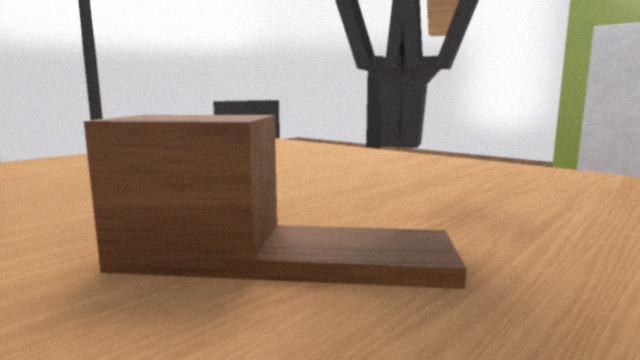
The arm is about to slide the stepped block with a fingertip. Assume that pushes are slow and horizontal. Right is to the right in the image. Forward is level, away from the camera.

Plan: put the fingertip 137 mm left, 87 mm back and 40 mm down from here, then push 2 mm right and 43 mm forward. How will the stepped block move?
It slides, and turns clockwise by about 20° (seen from above).

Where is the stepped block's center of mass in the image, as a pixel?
[216, 198]
